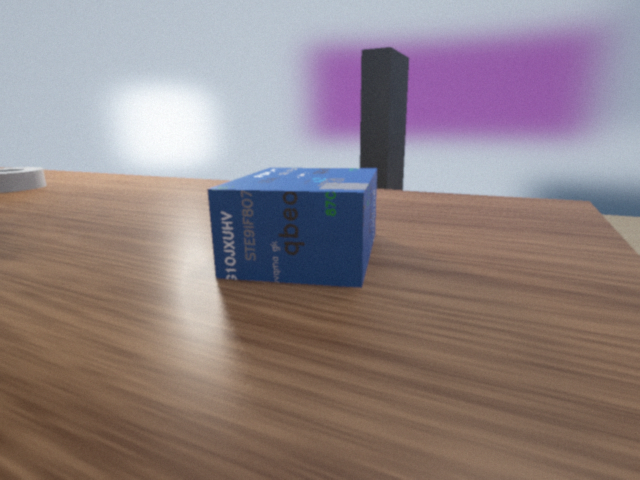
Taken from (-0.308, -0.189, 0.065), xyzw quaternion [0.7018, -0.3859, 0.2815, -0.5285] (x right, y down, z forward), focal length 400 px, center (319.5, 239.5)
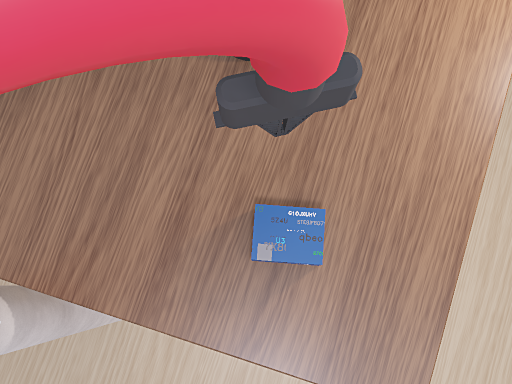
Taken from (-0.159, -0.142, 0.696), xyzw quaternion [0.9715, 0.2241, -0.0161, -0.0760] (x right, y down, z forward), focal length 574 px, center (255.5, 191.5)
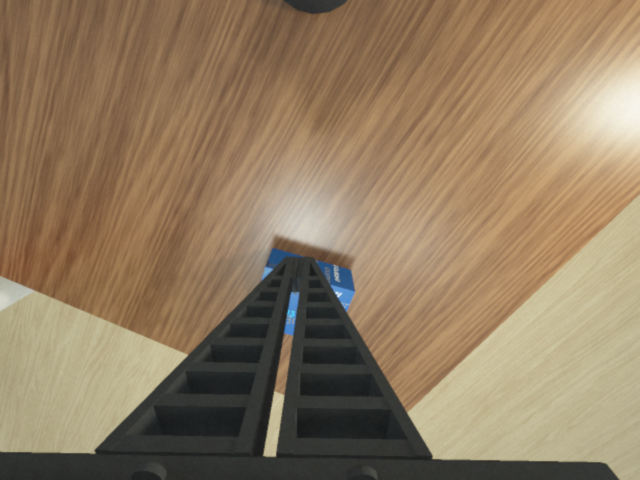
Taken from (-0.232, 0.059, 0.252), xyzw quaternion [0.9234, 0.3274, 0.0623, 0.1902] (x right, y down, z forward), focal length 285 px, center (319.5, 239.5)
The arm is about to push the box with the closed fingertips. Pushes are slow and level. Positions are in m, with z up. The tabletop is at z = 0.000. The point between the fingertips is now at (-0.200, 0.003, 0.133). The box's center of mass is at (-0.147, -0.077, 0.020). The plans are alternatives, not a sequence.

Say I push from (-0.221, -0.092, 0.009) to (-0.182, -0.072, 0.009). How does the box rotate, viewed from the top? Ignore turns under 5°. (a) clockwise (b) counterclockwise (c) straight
a

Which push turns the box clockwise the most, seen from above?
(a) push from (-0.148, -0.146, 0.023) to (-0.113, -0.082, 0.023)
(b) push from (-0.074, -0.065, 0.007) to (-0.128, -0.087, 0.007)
(b)

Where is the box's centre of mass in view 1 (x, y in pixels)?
(306, 216)
